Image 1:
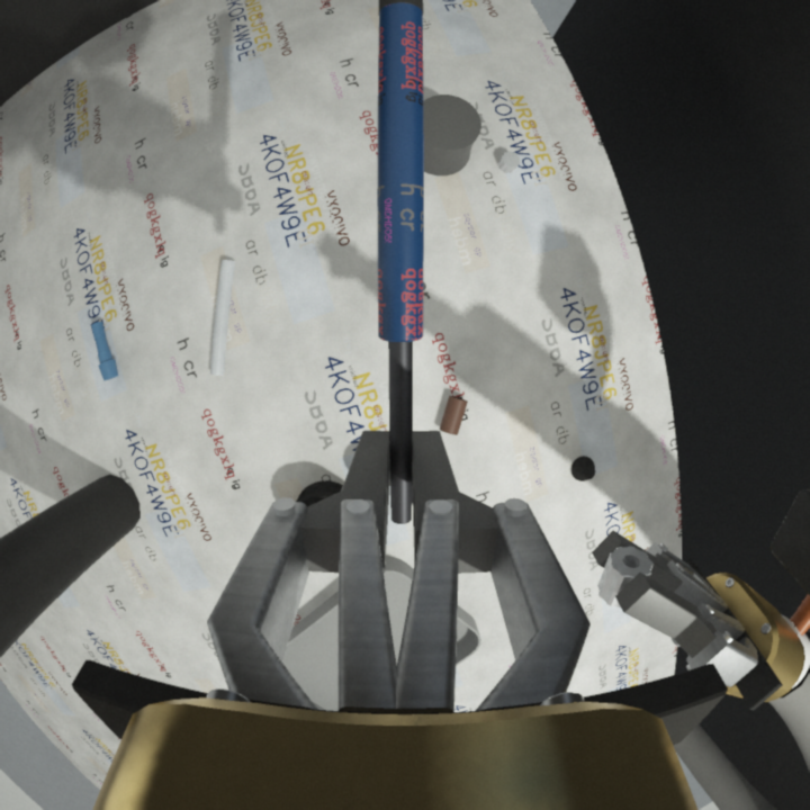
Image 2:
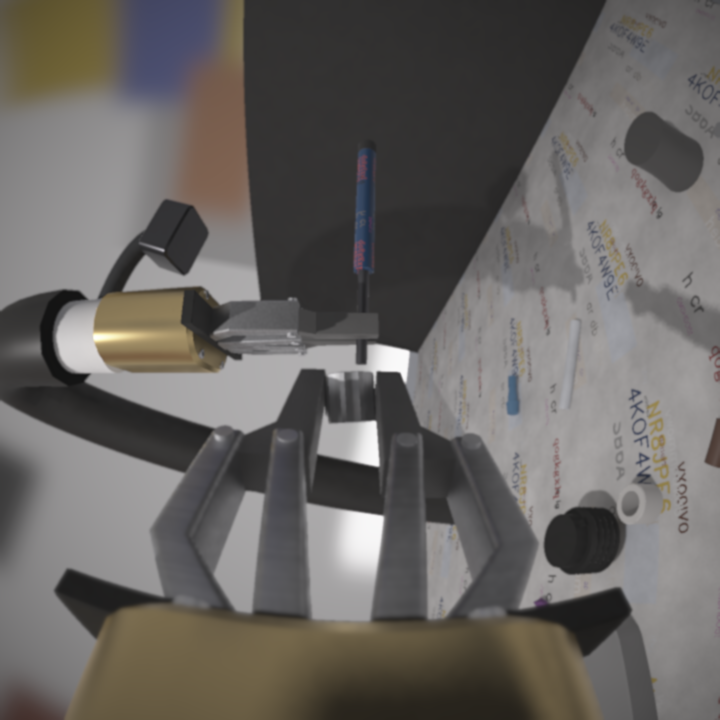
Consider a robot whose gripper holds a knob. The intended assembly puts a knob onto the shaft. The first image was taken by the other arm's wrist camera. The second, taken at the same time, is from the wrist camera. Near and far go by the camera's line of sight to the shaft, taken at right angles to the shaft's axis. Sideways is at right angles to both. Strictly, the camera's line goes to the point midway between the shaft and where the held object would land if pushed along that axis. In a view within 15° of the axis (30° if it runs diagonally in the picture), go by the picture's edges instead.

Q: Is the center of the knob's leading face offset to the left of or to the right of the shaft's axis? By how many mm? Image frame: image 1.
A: Right, 74.7 mm
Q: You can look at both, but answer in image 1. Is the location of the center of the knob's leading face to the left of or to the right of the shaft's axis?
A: Right
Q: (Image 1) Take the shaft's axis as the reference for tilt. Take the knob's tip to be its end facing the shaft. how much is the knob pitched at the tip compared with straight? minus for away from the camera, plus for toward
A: +5°
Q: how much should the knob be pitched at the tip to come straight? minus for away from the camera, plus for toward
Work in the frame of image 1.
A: -5°
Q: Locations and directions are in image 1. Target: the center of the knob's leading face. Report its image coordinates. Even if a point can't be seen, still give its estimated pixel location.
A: (631, 561)
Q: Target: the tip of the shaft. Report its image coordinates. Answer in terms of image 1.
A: (401, 518)
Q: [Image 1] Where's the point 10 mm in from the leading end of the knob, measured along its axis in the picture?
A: (622, 581)
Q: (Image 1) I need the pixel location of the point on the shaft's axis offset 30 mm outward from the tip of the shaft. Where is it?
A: (401, 591)
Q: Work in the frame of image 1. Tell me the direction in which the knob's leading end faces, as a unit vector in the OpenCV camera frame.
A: [0.00, -0.91, -0.41]
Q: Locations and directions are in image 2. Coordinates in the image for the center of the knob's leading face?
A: (348, 374)
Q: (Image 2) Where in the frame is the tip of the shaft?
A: (361, 364)
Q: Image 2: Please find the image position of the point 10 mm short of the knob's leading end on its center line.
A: (350, 405)
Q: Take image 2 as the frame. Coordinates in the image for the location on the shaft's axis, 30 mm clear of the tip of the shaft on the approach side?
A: (359, 420)
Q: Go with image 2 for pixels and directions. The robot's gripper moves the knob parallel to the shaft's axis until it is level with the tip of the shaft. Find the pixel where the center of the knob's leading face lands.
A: (350, 322)
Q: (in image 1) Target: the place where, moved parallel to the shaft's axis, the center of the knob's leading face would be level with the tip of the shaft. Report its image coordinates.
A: (645, 518)
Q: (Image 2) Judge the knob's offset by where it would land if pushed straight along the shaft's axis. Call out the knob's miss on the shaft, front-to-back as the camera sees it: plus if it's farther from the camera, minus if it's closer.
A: -77.1 mm
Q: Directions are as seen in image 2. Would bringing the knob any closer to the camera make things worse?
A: Yes
